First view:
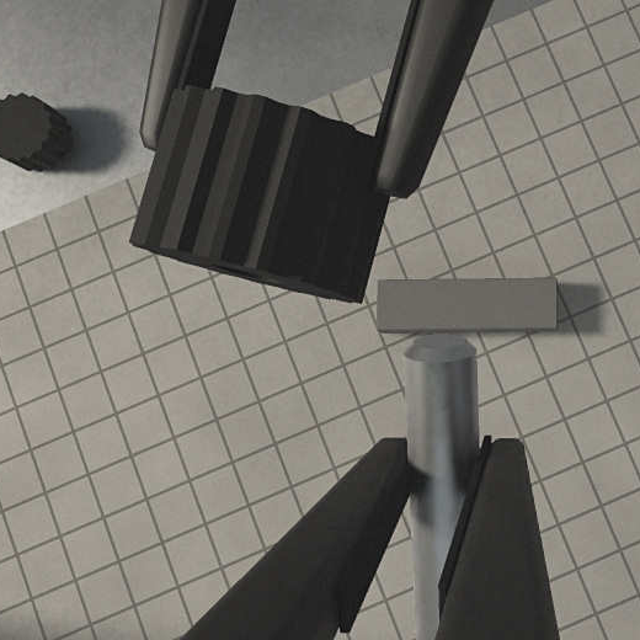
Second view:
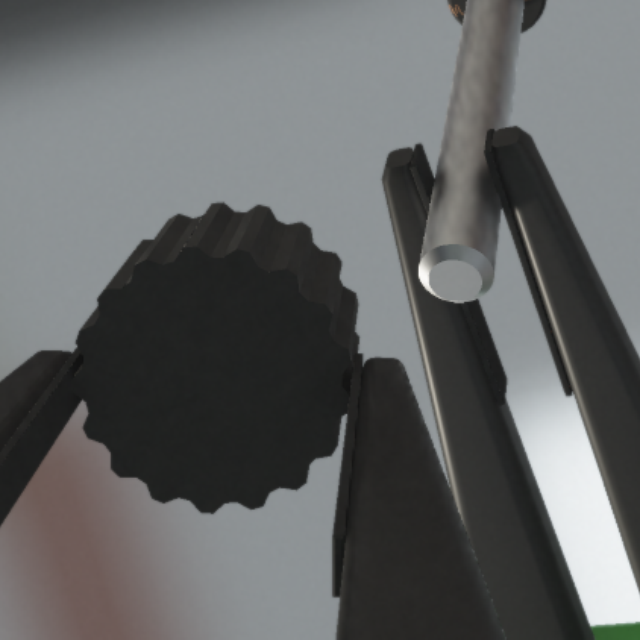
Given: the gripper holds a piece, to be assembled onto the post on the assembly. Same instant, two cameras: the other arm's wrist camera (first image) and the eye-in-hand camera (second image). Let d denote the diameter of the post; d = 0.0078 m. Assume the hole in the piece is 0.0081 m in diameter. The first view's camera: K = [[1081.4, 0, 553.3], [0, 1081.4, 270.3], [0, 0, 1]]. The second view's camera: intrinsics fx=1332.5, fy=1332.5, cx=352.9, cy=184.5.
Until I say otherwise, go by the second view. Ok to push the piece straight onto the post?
No. Swing the piece's back end 25° away from the viewer, pivoting on its leading end. Shift the piece 21 mm to the right and 7 mm toward the viewer. Then slide it straight on.
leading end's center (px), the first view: [248, 274]
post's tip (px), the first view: [439, 341]
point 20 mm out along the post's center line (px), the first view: [432, 153]
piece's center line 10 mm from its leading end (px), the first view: [272, 187]
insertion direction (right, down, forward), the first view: [0.01, 0.97, 0.23]
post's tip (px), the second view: [455, 280]
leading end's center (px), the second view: [236, 322]
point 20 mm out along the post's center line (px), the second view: [434, 424]
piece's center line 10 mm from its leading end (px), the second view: [222, 356]
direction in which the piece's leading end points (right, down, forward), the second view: [0.04, -0.22, 0.98]
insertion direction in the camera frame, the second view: [0.15, -0.59, 0.79]
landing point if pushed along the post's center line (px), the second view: [249, 282]
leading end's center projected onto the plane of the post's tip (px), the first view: [252, 329]
